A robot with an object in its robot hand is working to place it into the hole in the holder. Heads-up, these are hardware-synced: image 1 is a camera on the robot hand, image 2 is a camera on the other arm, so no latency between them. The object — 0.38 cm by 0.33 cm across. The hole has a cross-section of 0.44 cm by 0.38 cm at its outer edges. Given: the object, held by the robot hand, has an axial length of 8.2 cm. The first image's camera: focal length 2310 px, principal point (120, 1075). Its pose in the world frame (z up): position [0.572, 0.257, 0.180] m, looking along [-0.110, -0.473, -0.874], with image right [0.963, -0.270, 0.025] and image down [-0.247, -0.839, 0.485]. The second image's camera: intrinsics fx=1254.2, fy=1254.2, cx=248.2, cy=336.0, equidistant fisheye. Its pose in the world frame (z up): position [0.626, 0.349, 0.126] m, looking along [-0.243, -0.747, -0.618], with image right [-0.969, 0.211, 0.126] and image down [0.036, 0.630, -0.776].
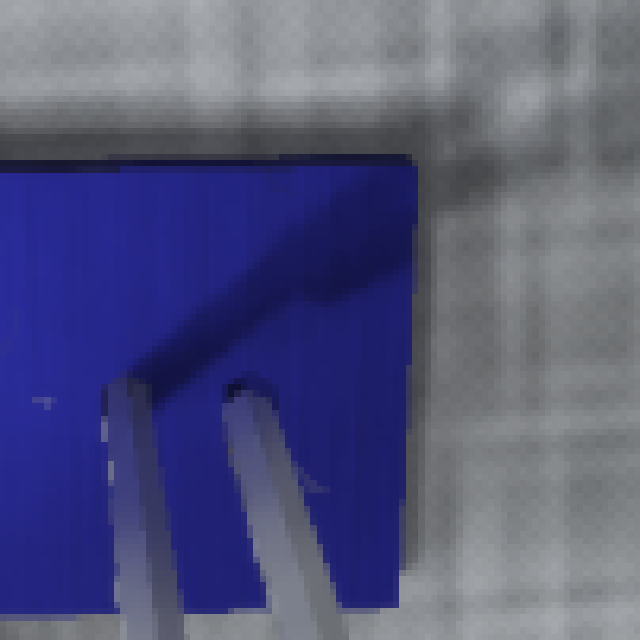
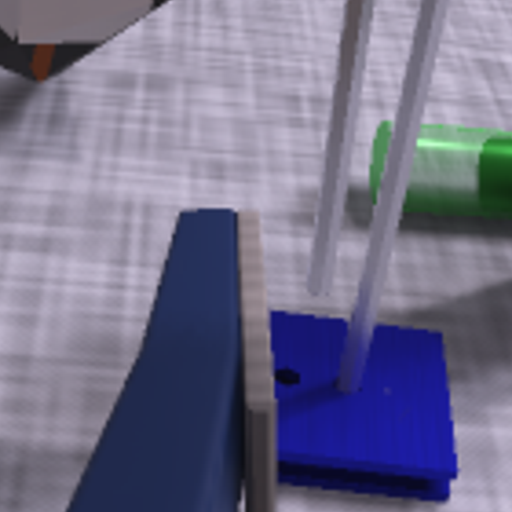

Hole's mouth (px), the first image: (250, 400)
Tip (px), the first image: (247, 417)
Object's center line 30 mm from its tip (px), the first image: (302, 600)
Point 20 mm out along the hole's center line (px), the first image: (272, 471)
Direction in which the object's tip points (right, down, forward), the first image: [-0.06, -0.57, 0.82]
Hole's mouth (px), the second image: (286, 377)
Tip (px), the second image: (317, 289)
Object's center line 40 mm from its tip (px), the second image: (358, 12)
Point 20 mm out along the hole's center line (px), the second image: (307, 268)
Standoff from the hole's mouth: 19 mm
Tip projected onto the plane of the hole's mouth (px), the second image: (297, 392)
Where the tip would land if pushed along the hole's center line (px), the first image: (228, 355)
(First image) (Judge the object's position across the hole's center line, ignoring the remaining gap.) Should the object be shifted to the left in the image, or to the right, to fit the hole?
It should be shifted to the right.
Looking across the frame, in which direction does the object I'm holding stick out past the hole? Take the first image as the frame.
To the left.
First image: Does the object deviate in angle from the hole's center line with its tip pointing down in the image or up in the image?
Up
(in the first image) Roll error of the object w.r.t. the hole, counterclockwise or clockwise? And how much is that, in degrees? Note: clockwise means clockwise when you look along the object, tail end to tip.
Can't tell exactly from this view: somewhere between 3 degrees counterclockwise and 33 degrees counterclockwise. I'd look again from closer, or from another side.
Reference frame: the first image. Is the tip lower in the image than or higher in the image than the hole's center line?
Higher
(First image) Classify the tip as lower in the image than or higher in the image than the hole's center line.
Higher
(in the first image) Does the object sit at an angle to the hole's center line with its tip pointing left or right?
Left
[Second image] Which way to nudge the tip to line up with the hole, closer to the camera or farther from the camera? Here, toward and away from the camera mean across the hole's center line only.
Farther
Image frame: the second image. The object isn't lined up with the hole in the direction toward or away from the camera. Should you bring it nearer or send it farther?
Farther
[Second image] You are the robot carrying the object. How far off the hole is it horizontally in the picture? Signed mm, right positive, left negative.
+2 mm
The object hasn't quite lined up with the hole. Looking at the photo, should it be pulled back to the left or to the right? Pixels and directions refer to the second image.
It should be pulled back to the left.
